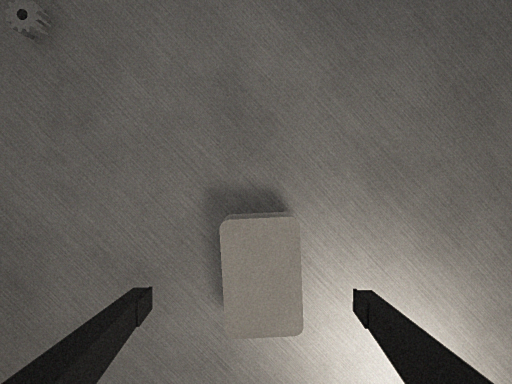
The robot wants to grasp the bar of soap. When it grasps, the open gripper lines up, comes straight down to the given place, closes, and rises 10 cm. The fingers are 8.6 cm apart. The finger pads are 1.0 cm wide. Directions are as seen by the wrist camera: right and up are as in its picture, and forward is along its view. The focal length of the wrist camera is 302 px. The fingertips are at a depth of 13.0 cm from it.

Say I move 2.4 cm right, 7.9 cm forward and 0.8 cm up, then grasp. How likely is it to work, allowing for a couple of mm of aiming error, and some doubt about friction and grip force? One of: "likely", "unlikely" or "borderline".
unlikely

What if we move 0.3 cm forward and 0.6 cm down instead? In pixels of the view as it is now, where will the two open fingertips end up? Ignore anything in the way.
(154, 309) and (350, 310)

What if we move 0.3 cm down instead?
(152, 303) and (352, 305)
